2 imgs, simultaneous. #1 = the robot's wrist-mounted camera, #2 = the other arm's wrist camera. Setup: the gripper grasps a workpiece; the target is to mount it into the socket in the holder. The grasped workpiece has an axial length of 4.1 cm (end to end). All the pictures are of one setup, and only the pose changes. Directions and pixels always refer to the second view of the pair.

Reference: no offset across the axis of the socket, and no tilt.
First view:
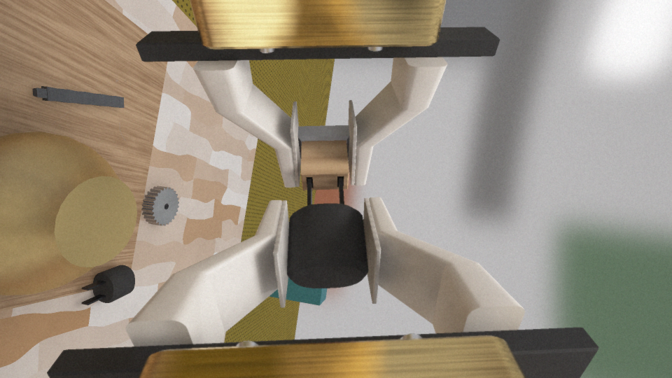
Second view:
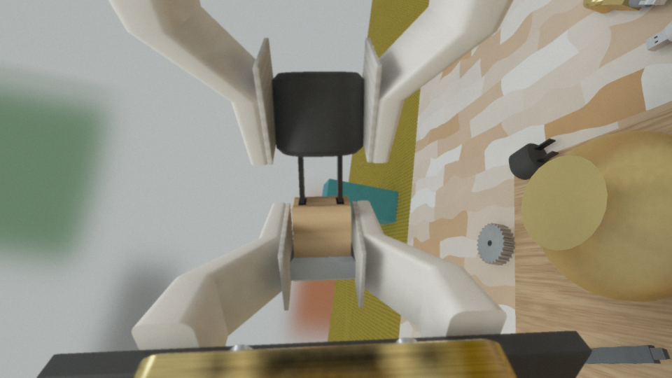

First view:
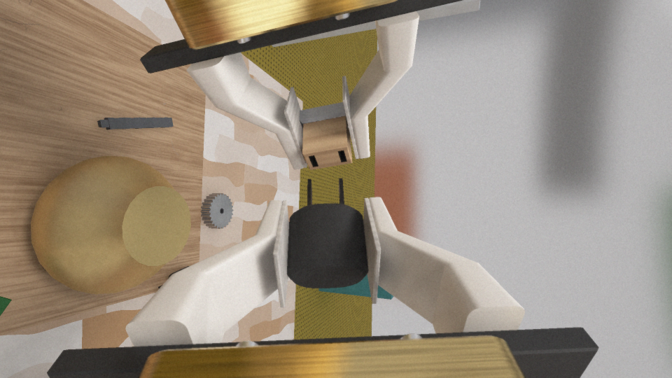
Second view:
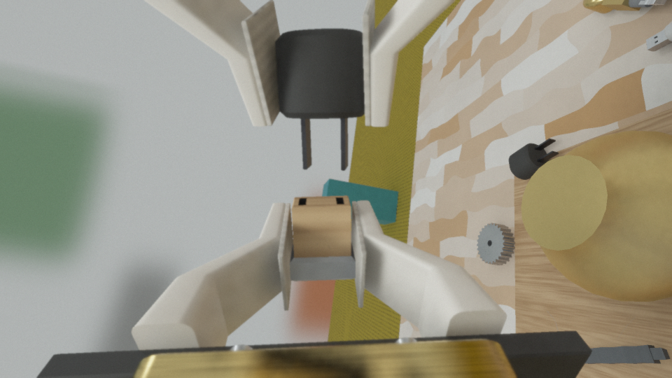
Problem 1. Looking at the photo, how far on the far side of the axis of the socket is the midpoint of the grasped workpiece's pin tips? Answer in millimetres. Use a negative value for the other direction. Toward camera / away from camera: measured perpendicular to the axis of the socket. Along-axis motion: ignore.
1.7
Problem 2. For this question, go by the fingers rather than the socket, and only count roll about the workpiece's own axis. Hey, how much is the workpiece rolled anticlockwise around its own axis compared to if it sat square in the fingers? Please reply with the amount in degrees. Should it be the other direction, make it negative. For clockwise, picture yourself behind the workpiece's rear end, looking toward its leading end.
0
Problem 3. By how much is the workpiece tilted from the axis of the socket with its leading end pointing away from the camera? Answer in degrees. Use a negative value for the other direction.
0
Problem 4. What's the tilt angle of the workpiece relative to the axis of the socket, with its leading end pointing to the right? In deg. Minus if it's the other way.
0

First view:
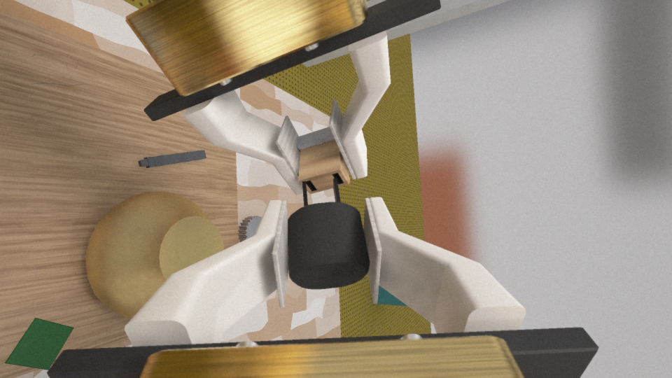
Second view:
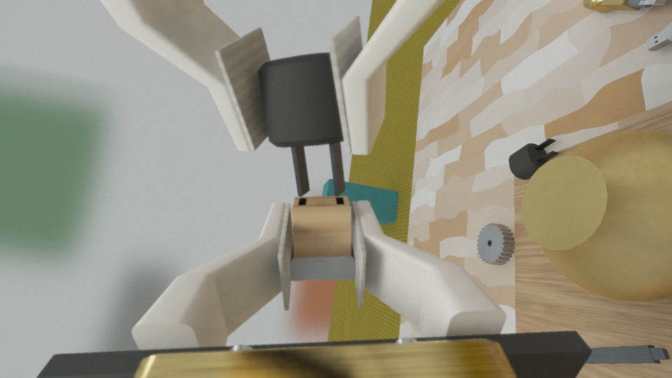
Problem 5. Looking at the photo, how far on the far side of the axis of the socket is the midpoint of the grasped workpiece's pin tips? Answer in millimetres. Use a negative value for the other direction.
-4.2
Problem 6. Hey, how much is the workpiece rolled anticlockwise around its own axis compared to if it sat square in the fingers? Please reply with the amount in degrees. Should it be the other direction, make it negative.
0
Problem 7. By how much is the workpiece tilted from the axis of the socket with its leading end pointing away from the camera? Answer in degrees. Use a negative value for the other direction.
-2
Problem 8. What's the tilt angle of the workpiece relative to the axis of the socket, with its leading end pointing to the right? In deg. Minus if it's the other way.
6

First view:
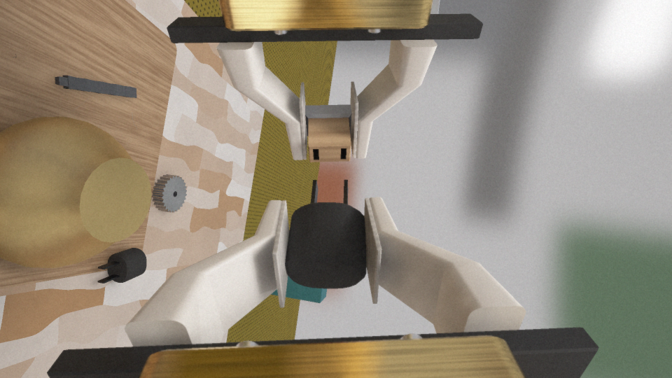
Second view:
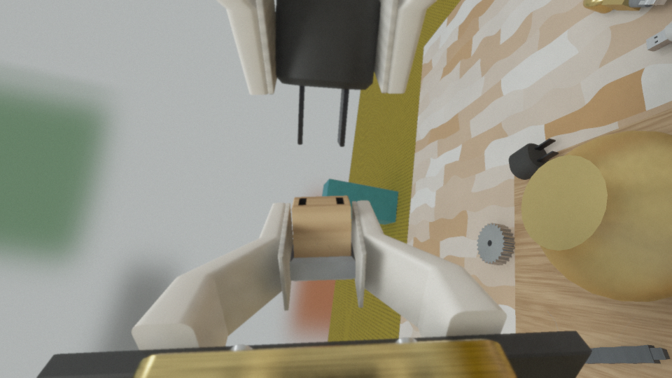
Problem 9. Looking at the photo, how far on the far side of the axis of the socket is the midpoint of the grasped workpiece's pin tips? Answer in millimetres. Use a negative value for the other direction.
-4.0
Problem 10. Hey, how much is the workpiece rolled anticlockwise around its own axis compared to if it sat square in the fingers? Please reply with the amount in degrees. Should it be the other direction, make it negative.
4
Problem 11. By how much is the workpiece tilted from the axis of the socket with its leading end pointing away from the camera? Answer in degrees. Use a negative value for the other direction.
3
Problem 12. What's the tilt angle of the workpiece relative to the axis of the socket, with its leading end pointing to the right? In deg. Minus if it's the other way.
-5
